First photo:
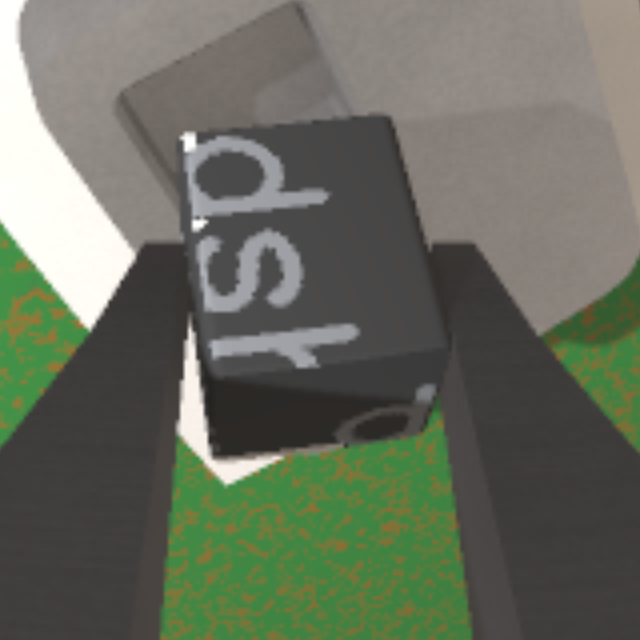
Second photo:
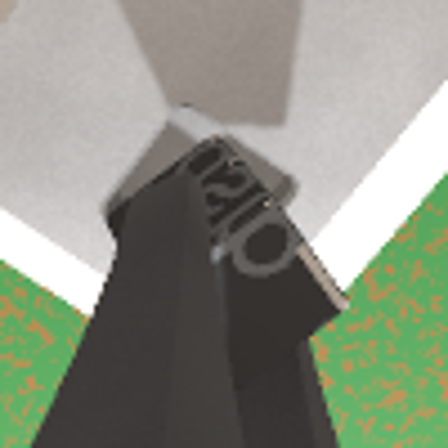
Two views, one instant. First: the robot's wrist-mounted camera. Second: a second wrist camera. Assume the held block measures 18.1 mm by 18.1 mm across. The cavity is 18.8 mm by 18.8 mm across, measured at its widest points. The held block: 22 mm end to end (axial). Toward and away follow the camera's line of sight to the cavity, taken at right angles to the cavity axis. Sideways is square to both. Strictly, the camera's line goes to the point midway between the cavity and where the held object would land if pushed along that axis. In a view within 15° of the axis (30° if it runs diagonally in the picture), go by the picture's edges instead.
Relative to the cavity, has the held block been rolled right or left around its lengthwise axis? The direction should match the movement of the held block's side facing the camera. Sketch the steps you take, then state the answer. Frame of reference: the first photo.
Across its leading end, its midline runs from (178, 192) to (382, 171)
Matched to the cavity, that would run from (185, 211) to (379, 151)
So it's rolled about 20° right
=> Right
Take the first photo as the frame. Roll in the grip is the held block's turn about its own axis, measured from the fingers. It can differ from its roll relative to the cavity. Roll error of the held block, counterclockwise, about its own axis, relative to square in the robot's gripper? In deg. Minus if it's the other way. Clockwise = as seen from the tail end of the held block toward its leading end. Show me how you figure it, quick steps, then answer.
Across its leading end, its midline runs from (178, 192) to (382, 171)
Square in the fingers, that would run from (178, 194) to (382, 169)
So it's rolled about 2° clockwise
=> -2
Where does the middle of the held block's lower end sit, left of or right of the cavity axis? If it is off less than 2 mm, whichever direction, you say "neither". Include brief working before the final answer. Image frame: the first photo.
Leading end at (281, 183), cavity at (248, 122)
Gap along the axis ≈ 9.1 mm
Pushed straight in, it lands at (249, 124)
Its miss has a component of 0.0 px right
Scale that way ≈ 10.66 px/mm
Offset = 0.0 / 10.66 = 0.0 mm
=> neither
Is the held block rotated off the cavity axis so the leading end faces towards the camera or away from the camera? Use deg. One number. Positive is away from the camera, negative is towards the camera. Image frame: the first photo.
-11
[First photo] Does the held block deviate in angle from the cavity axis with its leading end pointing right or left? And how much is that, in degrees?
Right, 15 degrees
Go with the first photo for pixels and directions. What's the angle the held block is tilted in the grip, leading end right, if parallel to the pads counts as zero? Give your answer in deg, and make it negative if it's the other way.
-9
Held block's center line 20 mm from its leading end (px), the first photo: (321, 385)
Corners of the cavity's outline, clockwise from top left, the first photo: (116, 101), (301, 2), (367, 138), (200, 229)
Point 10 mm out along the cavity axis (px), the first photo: (284, 187)
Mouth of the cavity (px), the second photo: (199, 197)
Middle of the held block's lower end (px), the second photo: (197, 224)
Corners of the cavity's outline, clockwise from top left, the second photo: (182, 105), (297, 184), (214, 285), (102, 210)
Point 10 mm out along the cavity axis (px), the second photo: (195, 228)
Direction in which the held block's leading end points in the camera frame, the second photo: [-0.22, -0.39, 0.90]
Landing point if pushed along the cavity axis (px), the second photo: (200, 196)
